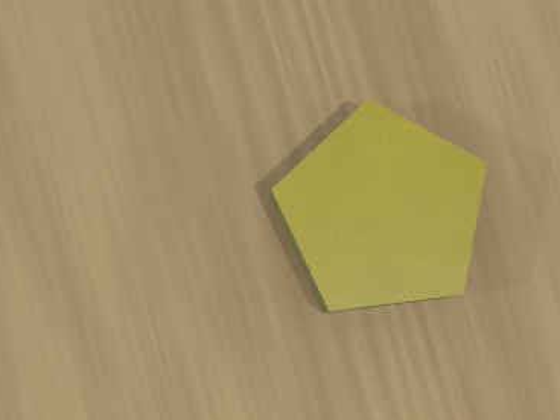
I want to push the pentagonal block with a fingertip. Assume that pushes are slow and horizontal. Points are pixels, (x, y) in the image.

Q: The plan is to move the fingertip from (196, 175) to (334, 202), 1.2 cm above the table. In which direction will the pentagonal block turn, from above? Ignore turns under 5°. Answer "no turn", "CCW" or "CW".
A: no turn
